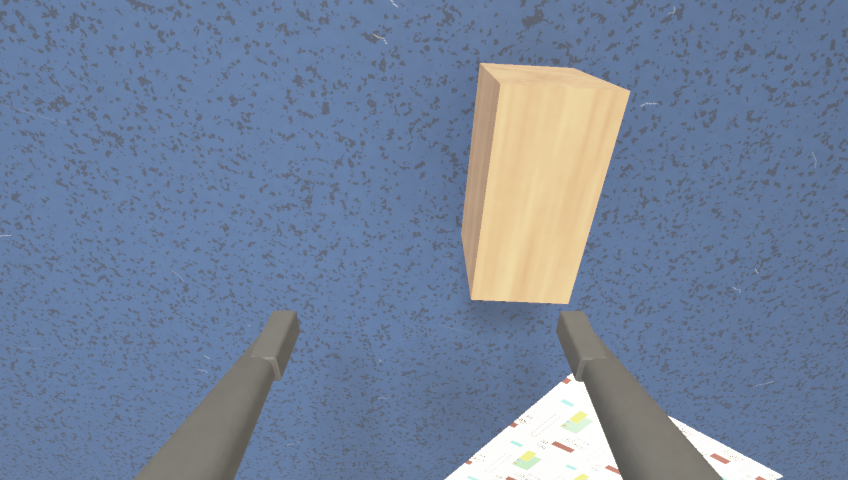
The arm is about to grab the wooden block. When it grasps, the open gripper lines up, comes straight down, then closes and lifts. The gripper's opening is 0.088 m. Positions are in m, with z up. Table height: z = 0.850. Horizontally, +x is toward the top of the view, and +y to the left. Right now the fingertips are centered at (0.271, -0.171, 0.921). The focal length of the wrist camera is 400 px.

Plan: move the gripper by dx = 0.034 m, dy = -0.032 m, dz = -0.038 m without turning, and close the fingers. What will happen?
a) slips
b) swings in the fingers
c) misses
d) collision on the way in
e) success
e

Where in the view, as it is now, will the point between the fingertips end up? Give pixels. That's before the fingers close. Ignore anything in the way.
(513, 185)

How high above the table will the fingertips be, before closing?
0.033 m

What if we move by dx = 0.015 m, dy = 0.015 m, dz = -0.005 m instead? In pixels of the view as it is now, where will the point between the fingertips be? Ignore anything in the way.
(384, 276)

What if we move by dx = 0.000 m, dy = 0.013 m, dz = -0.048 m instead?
(398, 248)

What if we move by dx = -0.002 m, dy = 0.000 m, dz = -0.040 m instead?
(427, 262)

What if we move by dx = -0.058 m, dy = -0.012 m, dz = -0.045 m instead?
(450, 348)

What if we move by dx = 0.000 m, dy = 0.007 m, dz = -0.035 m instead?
(410, 264)

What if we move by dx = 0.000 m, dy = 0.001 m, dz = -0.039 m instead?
(425, 259)

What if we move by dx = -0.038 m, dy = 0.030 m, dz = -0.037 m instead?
(363, 329)

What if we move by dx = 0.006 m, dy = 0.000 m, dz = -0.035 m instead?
(427, 251)
